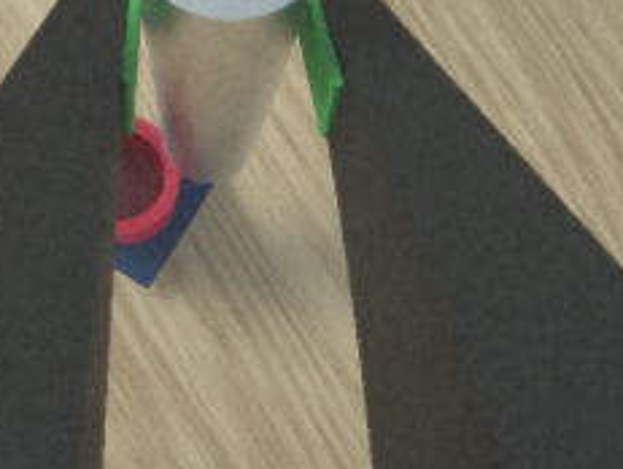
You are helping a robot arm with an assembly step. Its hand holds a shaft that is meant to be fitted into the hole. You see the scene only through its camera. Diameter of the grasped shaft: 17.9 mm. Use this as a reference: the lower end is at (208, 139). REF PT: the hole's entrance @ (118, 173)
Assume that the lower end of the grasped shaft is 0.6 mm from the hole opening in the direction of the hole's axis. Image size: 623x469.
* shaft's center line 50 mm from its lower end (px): (216, 58)
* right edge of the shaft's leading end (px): (254, 138)
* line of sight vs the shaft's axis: 12 degrees
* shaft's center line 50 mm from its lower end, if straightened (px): (231, 68)
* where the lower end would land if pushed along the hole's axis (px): (208, 139)

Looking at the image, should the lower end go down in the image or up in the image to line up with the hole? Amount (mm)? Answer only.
down, 6.9 mm

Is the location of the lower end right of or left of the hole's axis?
right

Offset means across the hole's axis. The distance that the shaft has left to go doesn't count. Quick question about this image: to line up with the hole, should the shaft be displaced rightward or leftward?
It should be displaced leftward.
